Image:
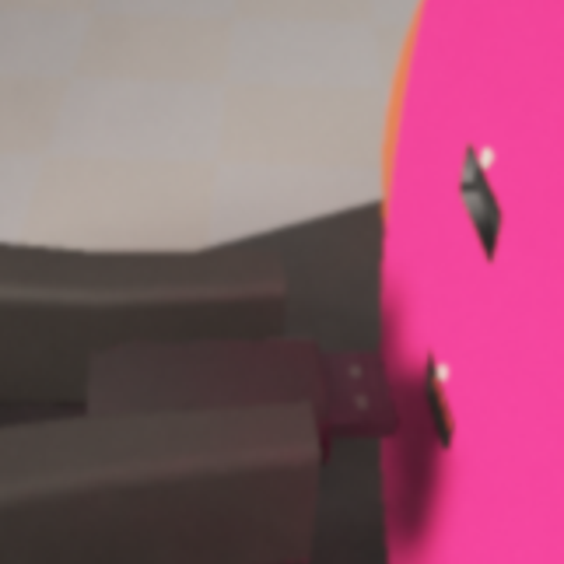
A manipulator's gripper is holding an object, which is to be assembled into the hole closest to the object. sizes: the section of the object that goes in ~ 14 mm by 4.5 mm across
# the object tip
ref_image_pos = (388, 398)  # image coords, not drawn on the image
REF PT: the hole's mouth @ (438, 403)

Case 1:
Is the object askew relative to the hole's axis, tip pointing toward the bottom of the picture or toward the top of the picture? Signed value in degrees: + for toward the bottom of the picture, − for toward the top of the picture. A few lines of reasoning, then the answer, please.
Tip at (388, 398)
30 mm back along its center line: (165, 403)
If it were straight, that would be at (165, 407)
The difference has a component of 3.9 px toward the top of the picture
At about 7.58 px/mm, that's 3.9 / 7.58 = 0.5 mm
Its back end leans asin(0.5 / 30) = 1° that way, so its tip points toward the bottom of the picture
Final answer: 1
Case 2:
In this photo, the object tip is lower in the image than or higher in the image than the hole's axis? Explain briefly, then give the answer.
Tip at (388, 398), hole at (438, 403)
Gap along the axis ≈ 6.8 mm
Pushed straight in, it lands at (438, 395)
Its miss has a component of 7.6 px toward the top of the picture
Scale that way ≈ 7.45 px/mm
Offset = 7.6 / 7.45 = 1.0 mm
Final answer: Higher
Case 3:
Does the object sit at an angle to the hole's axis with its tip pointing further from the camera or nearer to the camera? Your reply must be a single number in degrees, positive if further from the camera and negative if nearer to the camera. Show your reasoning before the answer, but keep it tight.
If it were straight, the object would be seen about 78° from end-on
It's seen about 79° from end-on
Its back end leans 79 - 78 = 1° further from the camera, so its tip points nearer to the camera
Final answer: -1
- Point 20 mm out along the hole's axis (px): (291, 409)
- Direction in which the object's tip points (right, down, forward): [1.00, -0.03, 0.06]
